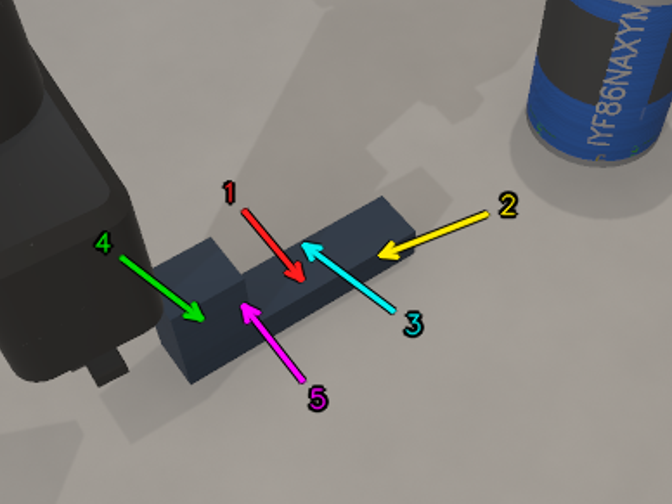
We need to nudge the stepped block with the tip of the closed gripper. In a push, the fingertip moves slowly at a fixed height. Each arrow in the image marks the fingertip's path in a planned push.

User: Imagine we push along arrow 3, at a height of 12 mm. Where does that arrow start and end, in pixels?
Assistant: From (392, 310) to (304, 245)

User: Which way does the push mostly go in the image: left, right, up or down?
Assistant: left

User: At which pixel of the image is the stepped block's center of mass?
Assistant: (258, 291)

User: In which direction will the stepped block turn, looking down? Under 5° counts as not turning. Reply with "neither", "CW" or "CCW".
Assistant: CCW
